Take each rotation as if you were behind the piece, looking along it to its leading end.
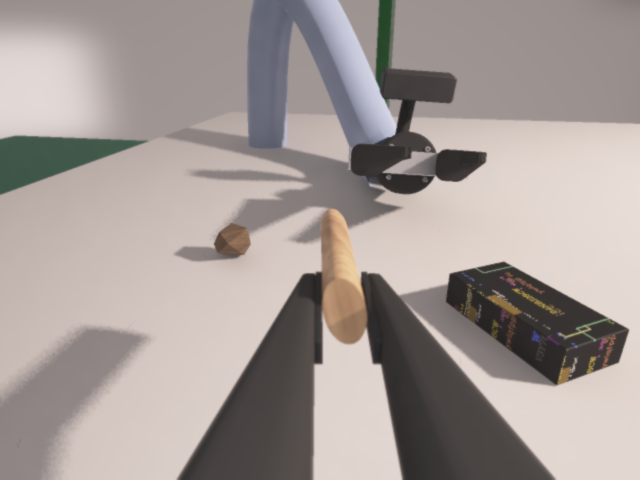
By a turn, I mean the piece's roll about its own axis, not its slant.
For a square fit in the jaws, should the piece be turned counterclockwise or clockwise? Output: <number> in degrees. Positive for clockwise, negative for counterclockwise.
12
